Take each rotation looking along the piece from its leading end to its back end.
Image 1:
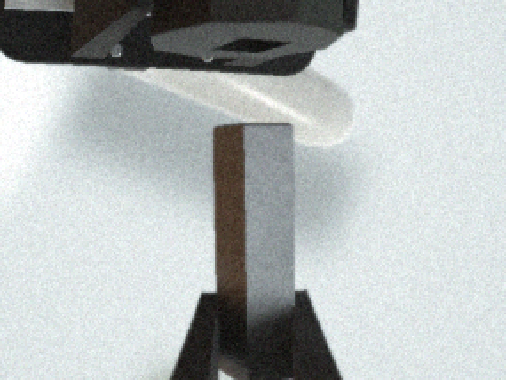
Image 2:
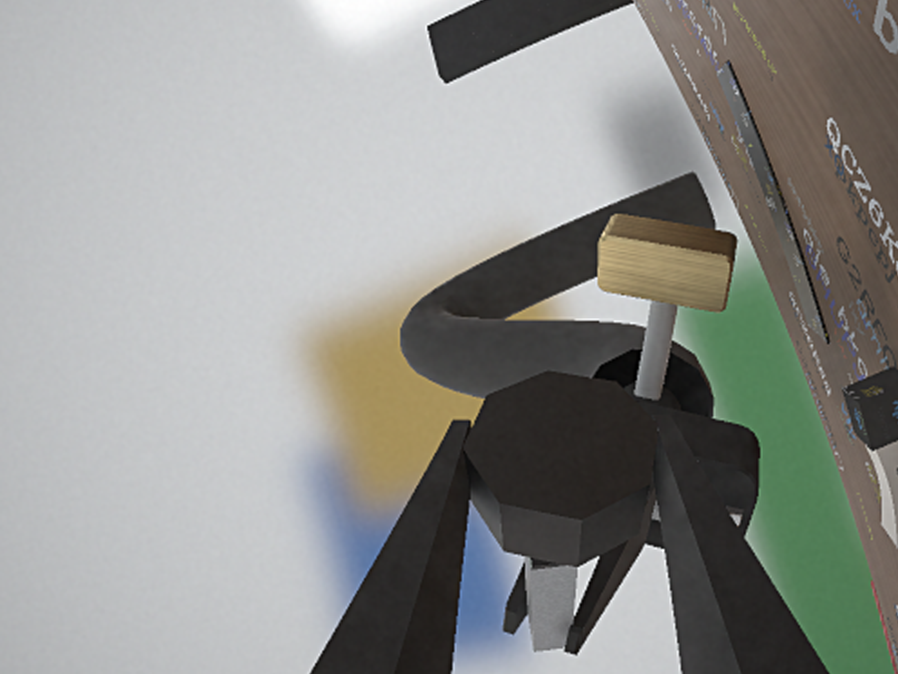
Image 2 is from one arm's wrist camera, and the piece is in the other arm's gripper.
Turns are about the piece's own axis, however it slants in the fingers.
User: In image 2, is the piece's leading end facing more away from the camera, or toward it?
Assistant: Toward
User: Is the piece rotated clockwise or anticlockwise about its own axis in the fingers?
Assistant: Anticlockwise
